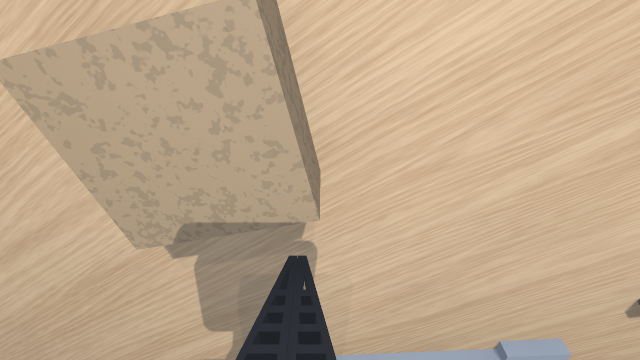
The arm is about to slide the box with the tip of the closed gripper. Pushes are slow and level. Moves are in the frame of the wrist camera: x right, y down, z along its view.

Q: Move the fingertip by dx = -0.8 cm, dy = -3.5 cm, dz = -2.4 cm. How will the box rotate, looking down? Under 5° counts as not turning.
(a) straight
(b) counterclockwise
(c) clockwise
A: b
